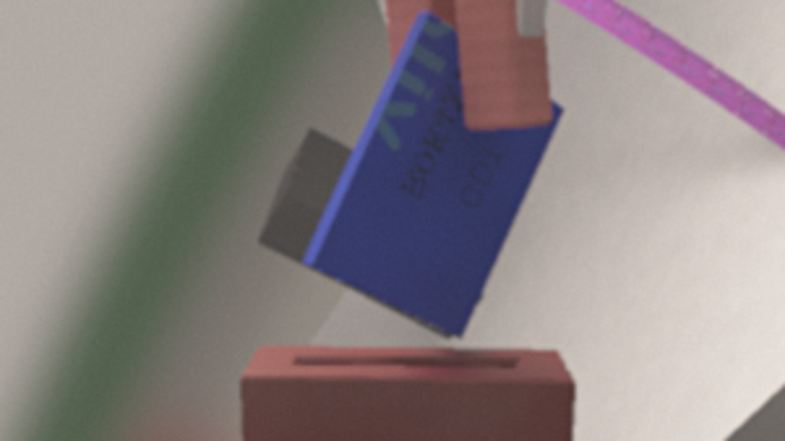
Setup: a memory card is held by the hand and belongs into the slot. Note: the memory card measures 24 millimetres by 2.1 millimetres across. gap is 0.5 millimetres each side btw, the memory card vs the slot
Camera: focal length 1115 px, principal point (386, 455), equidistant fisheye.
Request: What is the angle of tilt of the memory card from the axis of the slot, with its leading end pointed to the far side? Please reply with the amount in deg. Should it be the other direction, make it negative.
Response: -14

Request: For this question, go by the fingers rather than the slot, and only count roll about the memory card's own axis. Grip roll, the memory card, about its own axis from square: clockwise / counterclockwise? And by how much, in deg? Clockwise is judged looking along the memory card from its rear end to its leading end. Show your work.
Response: Across its leading end, its midline runs from (306, 265) to (456, 337)
Square in the fingers, that would run from (312, 267) to (450, 335)
So it's rolled about 6° clockwise
Answer: clockwise, 6°

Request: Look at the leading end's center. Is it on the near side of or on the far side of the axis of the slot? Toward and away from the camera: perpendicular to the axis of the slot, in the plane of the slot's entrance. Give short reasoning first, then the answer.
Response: Leading end at (385, 303), slot at (408, 361)
Gap along the axis ≈ 6.2 mm
Pushed straight in, it lands at (385, 354)
Its miss has a component of 6.6 px to the far side
Scale that way ≈ 2.04 px/mm
Offset = 6.6 / 2.04 = 3.2 mm
Answer: far side

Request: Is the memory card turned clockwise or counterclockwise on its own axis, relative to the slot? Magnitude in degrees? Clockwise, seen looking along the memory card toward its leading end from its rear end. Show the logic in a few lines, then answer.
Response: Across its leading end, its midline runs from (306, 265) to (456, 337)
Matched to the slot, that would run from (291, 261) to (479, 345)
So it's rolled about 36° counterclockwise
Answer: counterclockwise, 36°

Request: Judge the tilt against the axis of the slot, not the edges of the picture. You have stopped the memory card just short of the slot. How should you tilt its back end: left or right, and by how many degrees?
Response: Left, 24°

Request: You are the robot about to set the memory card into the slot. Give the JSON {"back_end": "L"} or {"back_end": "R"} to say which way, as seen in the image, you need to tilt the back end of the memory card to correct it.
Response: {"back_end": "L"}

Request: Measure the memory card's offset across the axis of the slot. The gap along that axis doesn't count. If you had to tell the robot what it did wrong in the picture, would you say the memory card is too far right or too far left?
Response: I'd say it's too far left.

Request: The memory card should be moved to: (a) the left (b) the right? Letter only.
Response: b
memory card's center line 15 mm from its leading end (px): (438, 187)
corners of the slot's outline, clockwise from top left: (301, 357), (515, 359), (518, 366), (298, 363)
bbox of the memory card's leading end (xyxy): [302, 263, 461, 339]
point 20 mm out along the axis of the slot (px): (410, 187)
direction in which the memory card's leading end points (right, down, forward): [-0.41, 0.91, 0.08]
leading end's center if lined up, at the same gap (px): (409, 308)
